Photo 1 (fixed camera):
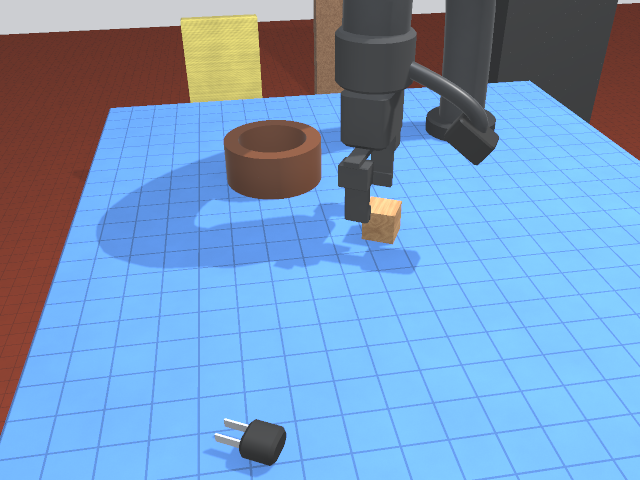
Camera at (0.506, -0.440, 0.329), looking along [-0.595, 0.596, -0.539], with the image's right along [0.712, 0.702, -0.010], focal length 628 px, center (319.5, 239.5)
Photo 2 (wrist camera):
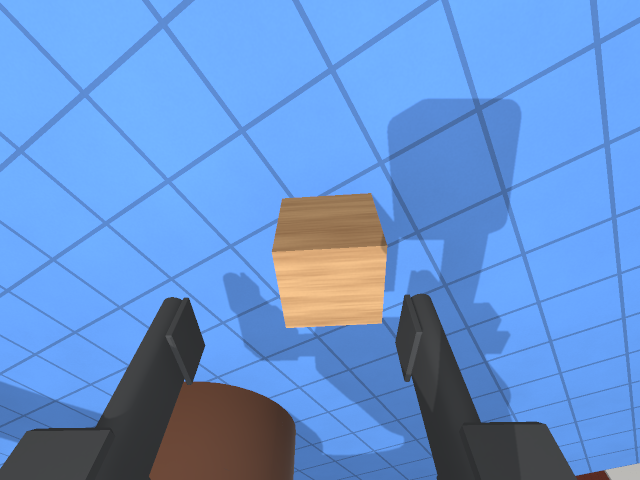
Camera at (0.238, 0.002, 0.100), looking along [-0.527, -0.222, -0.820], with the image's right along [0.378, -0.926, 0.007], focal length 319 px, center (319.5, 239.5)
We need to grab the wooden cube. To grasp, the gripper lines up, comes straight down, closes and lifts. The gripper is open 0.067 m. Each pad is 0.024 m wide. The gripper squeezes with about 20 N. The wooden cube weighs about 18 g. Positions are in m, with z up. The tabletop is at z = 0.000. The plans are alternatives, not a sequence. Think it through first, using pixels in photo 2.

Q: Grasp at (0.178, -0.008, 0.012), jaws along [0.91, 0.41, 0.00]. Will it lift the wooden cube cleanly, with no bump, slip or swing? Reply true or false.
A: Open fingertips: (265, 132) and (288, 305)
Their height above the table: 0.012 m
Way in: clear.
The fingers overlap it by 0.019 m from their tips.
Width at the pads: 0.031 m
Once gripped, the pads press on it head-on.
Weight: about 18 g
Center of mass: (329, 258), 0.013 m horizontally from the middle of where it's gripped
The pads can hold that.
Answer: true

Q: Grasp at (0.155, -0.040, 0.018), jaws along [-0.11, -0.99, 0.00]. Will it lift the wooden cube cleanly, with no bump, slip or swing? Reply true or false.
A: Open fingertips: (254, 286) and (408, 344)
Their height above the table: 0.018 m
Way in: clear.
The fingers overlap it by 0.013 m from their tips.
They meet a corner or a slope.
That's too steep for friction to hold.
Answer: false
